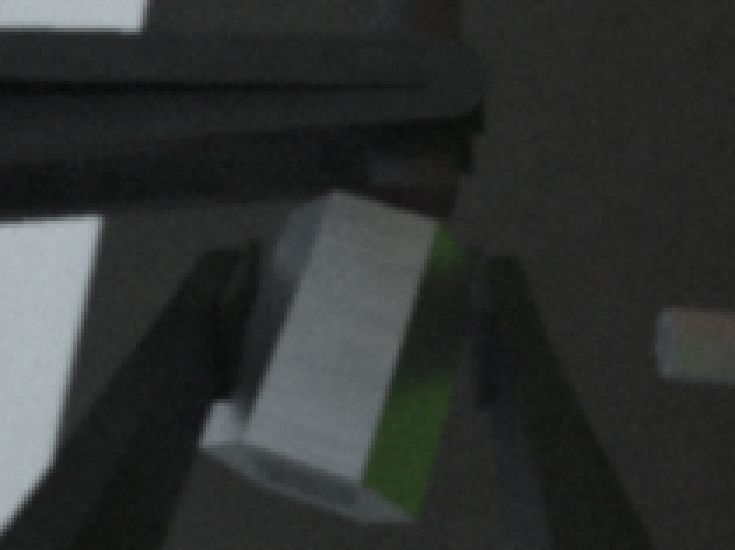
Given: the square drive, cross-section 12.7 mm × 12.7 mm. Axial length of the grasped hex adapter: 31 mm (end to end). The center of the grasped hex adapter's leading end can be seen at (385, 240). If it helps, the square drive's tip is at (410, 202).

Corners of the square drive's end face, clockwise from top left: (367, 183), (459, 187), (451, 219), (364, 215)
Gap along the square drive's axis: 6.3 mm
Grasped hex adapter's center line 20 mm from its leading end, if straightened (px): (378, 399)
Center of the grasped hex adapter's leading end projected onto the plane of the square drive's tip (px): (387, 195)

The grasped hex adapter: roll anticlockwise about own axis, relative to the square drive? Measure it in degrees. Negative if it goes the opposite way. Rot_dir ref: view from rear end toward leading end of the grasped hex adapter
+3

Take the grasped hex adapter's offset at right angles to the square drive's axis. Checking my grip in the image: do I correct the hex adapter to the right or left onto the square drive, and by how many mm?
Right, 3.3 mm

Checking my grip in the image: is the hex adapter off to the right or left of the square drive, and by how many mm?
Left, 3.3 mm

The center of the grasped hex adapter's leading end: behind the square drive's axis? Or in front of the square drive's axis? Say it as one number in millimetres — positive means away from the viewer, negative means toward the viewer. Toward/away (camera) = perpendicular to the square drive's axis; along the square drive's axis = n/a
-2.2

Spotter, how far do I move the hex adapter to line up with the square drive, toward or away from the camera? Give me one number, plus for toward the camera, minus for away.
-2.2 mm

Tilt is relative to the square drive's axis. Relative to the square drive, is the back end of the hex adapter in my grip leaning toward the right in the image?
No

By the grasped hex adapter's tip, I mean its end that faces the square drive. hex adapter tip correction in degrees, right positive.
-15
